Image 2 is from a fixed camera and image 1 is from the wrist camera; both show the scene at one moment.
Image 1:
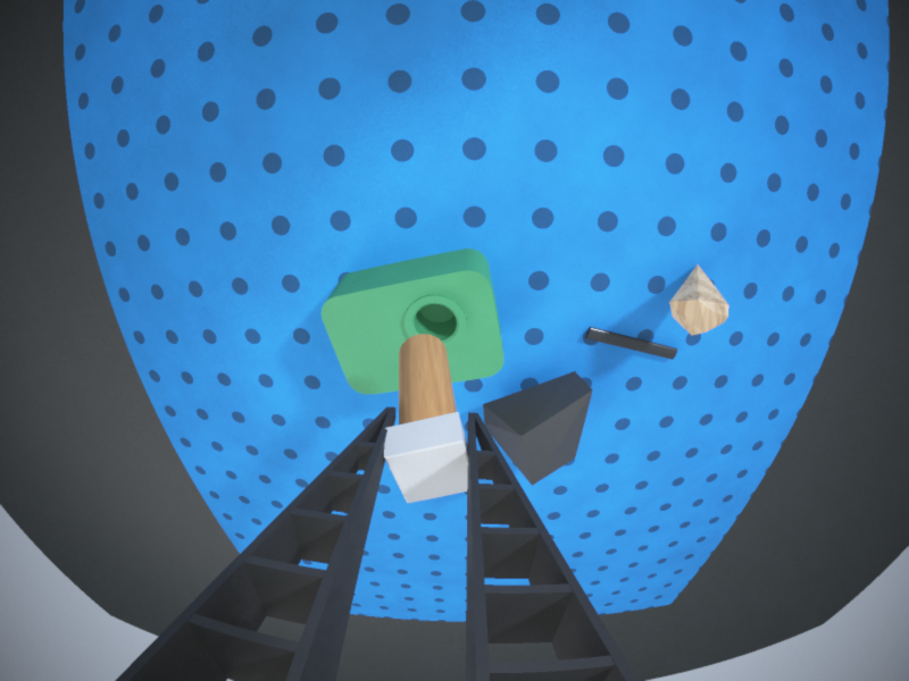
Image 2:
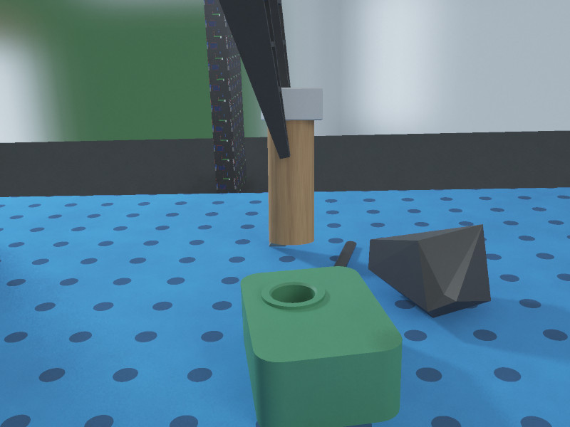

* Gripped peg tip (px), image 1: [422, 354]
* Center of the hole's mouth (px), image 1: [435, 324]
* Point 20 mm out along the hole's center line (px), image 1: [431, 345]
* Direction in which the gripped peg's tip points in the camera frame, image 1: [-0.11, -0.53, 0.84]
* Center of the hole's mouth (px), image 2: [293, 292]
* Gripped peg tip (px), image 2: [291, 240]
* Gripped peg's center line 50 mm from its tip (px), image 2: [290, 129]
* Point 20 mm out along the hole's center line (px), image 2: [292, 252]
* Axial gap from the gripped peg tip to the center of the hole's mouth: 27.6 mm
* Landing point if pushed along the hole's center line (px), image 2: [293, 295]
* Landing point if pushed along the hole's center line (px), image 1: [428, 324]
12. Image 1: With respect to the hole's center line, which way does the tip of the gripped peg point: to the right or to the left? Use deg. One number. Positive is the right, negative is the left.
-8
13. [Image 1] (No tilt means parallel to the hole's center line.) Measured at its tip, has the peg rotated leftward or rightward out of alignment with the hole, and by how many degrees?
Leftward, 8°
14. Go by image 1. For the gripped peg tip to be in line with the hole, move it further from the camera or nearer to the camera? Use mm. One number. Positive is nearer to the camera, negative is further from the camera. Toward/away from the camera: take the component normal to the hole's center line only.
0.6
